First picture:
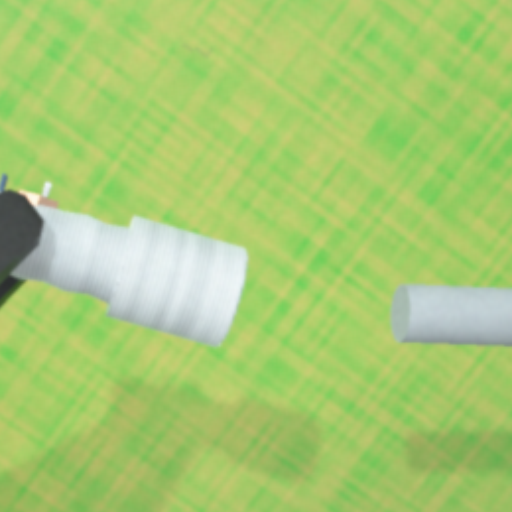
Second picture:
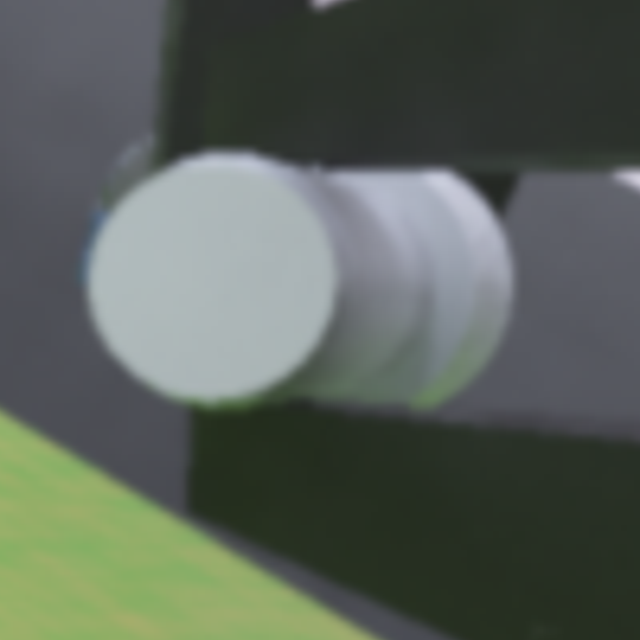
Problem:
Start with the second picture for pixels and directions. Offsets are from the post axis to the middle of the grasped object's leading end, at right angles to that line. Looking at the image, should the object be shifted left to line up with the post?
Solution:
No
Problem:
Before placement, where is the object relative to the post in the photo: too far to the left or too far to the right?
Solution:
It's too far to the left.
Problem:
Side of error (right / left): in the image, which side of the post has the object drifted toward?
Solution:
Left
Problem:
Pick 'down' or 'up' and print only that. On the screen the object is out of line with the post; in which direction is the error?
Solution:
up
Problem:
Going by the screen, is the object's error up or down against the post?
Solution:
The error is up on the screen.
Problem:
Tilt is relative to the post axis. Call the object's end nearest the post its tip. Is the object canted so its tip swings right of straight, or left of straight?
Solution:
Right
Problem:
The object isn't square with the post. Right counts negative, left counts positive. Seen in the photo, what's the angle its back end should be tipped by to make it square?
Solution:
-13.4°
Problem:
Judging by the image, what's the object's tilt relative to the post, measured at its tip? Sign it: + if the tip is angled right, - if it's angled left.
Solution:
13.4°
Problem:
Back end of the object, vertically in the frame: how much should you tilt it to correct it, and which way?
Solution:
2.8°, down
